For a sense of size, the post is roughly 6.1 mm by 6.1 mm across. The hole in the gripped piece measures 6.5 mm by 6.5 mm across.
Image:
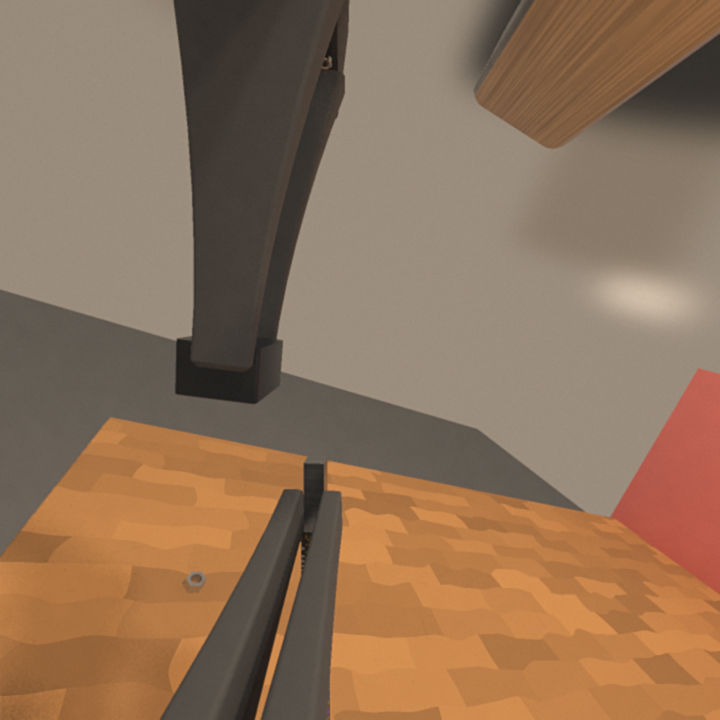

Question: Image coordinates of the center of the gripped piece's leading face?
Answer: (232, 389)
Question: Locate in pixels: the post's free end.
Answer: (315, 459)
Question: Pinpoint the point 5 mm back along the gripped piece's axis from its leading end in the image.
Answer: (233, 373)
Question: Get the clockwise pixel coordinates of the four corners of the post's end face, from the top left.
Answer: (307, 455), (327, 456), (324, 463), (303, 463)
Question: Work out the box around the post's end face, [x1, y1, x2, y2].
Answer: [303, 455, 327, 463]
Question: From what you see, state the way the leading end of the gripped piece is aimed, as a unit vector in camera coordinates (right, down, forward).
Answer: [-0.11, 0.98, 0.16]
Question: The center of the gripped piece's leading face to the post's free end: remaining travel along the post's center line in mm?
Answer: 20.7 mm
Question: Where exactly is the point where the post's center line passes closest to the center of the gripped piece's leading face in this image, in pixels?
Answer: (315, 392)
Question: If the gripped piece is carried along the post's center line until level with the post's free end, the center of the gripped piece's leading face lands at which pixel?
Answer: (233, 455)
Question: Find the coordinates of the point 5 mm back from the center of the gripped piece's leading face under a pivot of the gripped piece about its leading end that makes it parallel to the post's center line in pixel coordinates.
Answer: (232, 373)
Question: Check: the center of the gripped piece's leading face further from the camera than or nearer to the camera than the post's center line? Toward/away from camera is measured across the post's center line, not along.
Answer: further
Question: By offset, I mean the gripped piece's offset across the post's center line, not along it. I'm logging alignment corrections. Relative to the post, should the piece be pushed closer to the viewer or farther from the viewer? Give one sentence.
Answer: It should be pushed closer to the viewer.
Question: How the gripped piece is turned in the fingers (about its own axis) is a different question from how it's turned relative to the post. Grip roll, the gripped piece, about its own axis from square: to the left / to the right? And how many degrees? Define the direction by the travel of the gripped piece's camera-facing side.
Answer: left, 6°
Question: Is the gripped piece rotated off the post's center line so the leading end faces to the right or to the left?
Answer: left
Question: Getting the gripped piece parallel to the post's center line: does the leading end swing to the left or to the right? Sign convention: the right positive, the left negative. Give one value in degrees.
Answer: 4
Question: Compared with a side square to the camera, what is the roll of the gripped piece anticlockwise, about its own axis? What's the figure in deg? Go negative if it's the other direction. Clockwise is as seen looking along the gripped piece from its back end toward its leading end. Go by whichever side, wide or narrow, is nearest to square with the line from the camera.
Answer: -23
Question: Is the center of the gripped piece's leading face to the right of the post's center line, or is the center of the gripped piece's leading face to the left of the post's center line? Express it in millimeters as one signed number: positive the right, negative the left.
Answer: -24.4
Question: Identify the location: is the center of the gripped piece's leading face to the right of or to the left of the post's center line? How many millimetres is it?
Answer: left, 24.4 mm
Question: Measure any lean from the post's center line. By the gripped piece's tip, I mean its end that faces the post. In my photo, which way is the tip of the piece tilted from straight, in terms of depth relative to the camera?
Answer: Away from the camera
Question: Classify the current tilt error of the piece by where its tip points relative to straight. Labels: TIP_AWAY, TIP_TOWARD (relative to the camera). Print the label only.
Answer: TIP_AWAY
